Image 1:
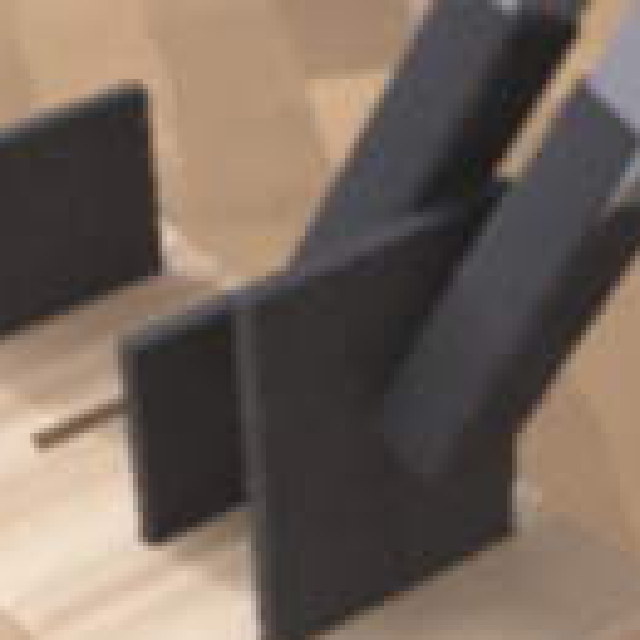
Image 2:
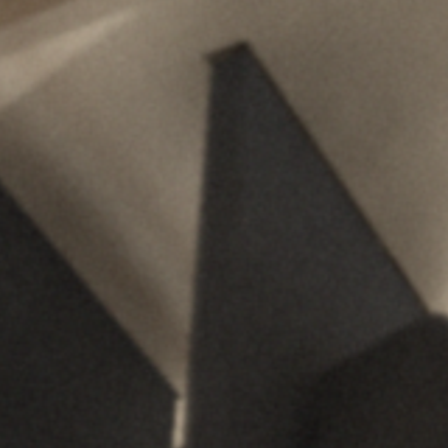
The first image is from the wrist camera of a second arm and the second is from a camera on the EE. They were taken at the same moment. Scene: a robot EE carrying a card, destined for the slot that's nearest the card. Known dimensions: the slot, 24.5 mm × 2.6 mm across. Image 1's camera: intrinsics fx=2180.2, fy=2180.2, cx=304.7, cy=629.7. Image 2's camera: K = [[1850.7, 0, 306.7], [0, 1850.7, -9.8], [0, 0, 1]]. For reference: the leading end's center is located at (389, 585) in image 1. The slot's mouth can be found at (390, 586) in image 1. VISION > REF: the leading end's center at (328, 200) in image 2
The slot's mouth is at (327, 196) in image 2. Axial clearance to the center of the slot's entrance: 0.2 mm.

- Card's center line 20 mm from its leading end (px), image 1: (385, 377)
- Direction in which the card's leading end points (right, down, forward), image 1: [0.04, 0.75, 0.67]
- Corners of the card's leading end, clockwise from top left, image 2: (210, 60), (246, 47), (433, 322), (400, 332)
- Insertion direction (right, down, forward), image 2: [0.01, -0.64, 0.77]
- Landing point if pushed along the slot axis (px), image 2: (328, 198)
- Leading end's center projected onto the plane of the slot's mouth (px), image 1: (389, 587)

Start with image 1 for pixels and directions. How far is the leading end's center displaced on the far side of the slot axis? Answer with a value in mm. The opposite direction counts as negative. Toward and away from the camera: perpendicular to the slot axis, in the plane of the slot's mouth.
-0.1
